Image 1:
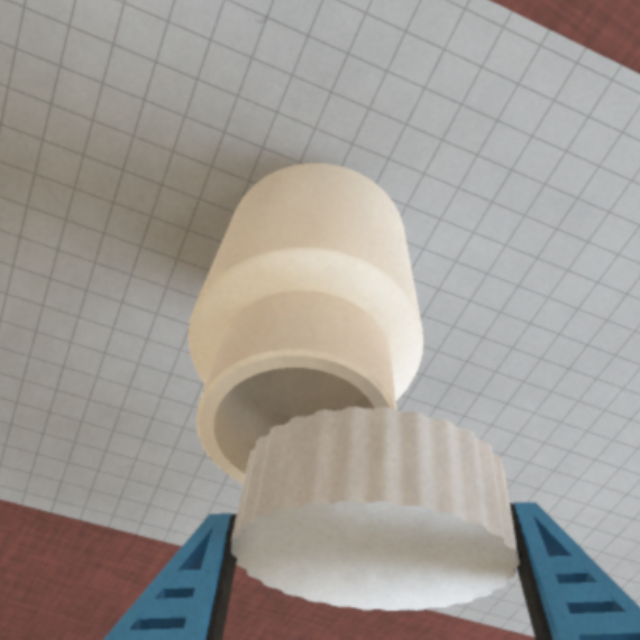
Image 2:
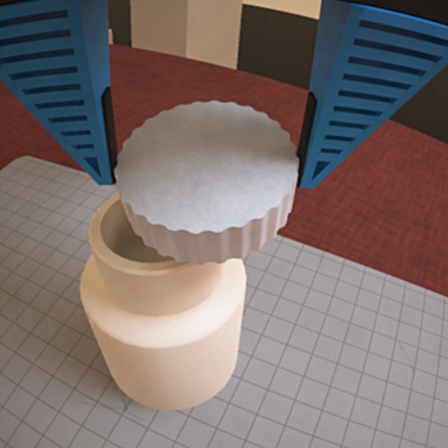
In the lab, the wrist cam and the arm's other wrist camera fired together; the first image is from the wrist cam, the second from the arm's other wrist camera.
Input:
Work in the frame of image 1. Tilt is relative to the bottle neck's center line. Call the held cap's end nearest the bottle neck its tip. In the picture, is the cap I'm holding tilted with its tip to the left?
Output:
No
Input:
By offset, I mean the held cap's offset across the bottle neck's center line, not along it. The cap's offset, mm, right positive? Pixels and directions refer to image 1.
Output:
14.7 mm
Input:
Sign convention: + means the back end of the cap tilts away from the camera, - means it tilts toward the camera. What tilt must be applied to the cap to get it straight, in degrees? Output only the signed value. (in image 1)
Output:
-13
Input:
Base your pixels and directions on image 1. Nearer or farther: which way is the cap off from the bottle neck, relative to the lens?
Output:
Nearer
